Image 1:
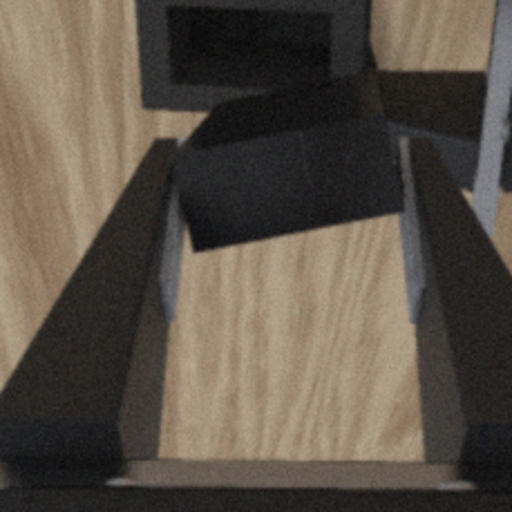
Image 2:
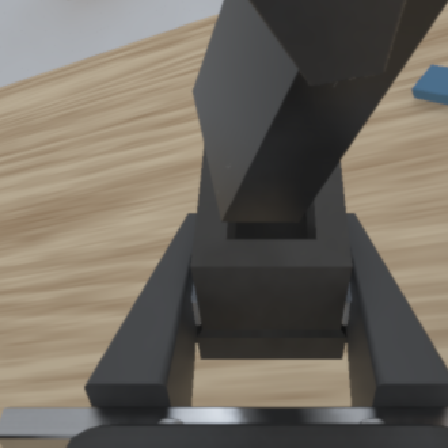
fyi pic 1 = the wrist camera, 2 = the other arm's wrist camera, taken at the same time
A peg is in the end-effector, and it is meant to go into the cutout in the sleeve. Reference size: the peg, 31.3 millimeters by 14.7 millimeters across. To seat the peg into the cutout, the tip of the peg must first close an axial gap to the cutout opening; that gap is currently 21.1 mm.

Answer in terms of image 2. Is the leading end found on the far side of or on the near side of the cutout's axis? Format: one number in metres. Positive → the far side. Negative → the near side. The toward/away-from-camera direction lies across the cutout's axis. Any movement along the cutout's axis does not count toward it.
-0.0132
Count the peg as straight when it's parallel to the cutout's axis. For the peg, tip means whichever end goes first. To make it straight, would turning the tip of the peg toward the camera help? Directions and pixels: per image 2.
Yes
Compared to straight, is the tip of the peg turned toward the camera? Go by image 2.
No
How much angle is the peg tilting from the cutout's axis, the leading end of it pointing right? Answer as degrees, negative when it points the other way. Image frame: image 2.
-20
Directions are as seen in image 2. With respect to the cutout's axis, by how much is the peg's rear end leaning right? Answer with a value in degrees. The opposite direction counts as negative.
20
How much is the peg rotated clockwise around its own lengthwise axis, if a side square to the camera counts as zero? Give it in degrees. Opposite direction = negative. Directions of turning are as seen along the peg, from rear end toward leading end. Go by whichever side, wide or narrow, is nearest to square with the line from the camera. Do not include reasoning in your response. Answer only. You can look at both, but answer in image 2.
-31
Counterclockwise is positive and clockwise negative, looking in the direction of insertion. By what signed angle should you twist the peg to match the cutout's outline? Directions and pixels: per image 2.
-15°
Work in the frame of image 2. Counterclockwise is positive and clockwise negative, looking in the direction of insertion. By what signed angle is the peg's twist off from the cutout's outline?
+15°
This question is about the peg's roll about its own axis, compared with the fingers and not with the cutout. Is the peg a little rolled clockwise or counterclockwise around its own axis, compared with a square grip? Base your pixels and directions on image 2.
Counterclockwise
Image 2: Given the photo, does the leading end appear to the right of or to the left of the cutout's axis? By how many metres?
Left, 0.0058 m
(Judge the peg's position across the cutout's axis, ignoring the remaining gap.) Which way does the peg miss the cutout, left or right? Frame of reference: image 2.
left
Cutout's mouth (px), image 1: [249, 49]
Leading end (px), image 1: [302, 122]
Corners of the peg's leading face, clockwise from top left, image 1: [218, 102], [371, 70], [386, 141], [234, 173]
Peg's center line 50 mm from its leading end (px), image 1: [289, 175]
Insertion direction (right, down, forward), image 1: [0.10, -0.47, 0.88]
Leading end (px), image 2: [242, 153]
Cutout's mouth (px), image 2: [271, 177]
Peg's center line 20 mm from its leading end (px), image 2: [280, 74]
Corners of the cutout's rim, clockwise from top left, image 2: [233, 125], [309, 125], [316, 239], [226, 239]
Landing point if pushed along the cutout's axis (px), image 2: [246, 223]
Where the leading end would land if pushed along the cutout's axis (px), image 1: [309, 74]
